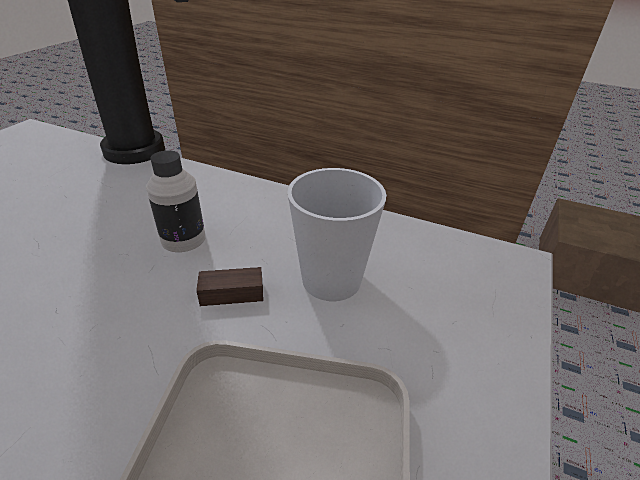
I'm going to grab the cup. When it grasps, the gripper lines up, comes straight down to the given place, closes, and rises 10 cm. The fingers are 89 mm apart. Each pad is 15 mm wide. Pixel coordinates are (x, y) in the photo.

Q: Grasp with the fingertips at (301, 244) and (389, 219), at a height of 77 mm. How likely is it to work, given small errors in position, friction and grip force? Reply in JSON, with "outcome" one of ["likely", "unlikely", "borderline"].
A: {"outcome": "likely"}
